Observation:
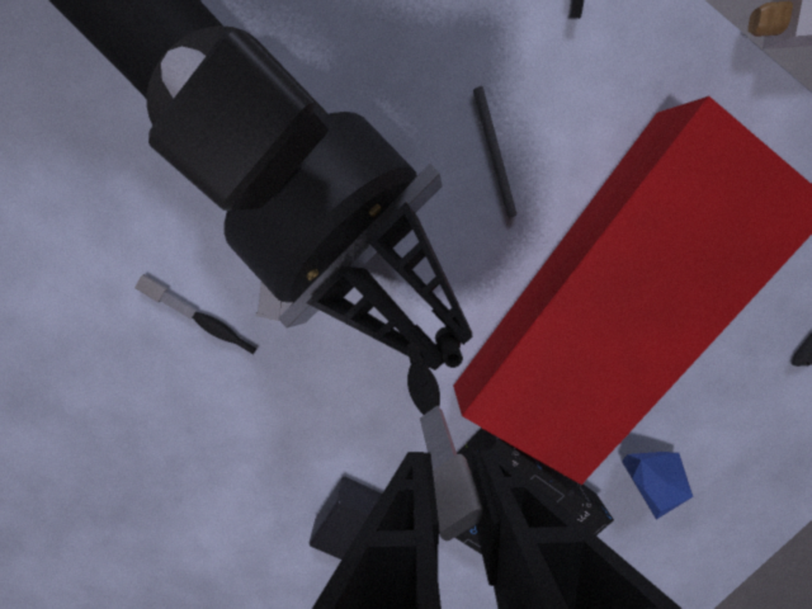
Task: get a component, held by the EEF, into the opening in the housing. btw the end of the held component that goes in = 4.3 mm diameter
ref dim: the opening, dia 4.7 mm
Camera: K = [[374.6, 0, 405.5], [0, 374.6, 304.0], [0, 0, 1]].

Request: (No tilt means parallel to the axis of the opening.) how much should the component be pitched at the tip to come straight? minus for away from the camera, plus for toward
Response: -5°

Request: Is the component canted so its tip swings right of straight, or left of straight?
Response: Left

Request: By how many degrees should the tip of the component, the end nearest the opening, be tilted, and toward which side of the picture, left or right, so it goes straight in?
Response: 5° to the right

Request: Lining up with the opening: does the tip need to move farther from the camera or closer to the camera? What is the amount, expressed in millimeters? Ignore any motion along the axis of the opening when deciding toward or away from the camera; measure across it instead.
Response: farther, 8.0 mm

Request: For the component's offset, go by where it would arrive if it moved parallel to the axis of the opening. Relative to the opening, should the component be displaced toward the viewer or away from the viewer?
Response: Away from the viewer
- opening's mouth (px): (453,359)
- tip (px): (412,347)
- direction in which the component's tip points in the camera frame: [-0.11, -0.35, 0.93]
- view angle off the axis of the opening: 26 degrees
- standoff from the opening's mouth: 0.4 mm
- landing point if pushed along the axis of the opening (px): (412,347)
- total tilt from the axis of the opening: 7 degrees
